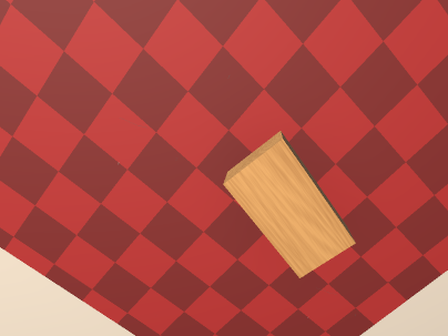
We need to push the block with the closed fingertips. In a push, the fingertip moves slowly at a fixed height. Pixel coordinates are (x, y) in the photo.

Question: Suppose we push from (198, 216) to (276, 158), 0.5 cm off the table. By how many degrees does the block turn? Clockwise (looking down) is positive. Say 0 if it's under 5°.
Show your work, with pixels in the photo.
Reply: In the photo, it goes mostly right.
The center of mass is at (290, 206). Projected to the push's height, it's at (289, 201).
The push's line passes above the center of mass.
Pushing right, above the center of mass, turns it clockwise.
Answer: 47
